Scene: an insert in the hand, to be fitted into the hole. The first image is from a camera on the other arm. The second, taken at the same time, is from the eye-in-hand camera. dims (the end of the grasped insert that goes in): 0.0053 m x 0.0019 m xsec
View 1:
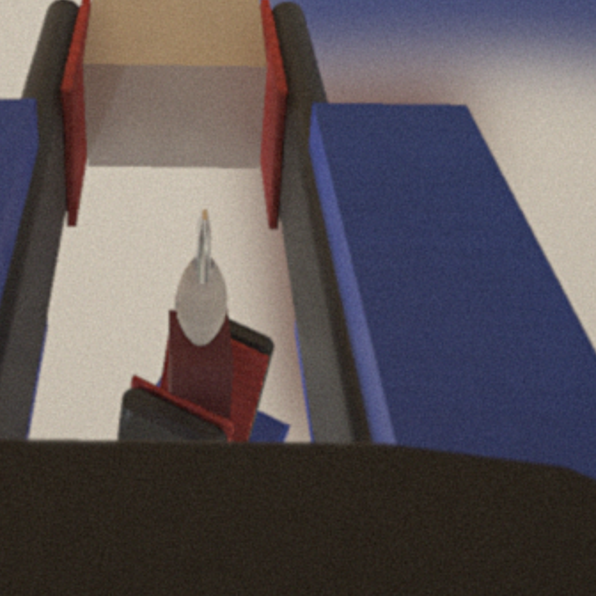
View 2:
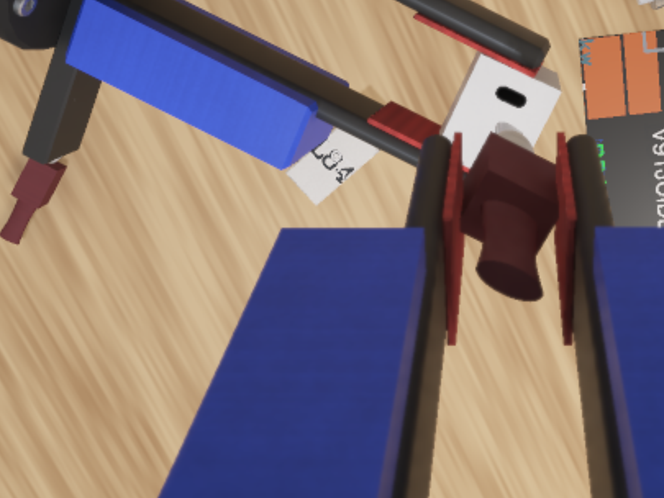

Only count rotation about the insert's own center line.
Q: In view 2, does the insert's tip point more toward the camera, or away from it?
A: Away
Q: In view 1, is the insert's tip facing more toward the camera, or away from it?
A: Toward
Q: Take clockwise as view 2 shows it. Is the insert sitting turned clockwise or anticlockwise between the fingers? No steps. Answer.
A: Clockwise
